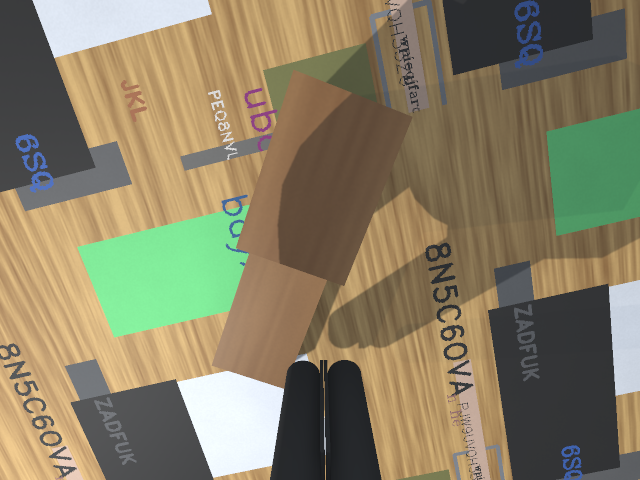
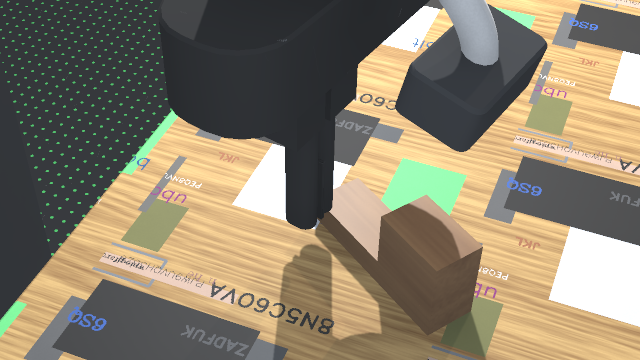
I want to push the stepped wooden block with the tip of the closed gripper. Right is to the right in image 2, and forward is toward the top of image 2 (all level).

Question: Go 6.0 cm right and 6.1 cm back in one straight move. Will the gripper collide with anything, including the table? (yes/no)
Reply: yes
